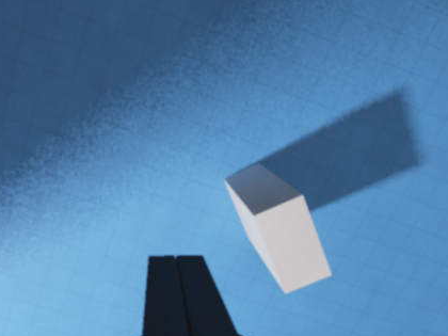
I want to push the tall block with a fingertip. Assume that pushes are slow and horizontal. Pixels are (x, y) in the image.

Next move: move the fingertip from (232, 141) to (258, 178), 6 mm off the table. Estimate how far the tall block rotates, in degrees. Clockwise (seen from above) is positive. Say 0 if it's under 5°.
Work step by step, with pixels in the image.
In the image, it goes mostly down.
The center of mass is at (270, 220). Projected to the push's height, it's at (255, 203).
The push's line passes right of the center of mass.
Pushing down, right of the center of mass, turns it clockwise.
Answer: 27
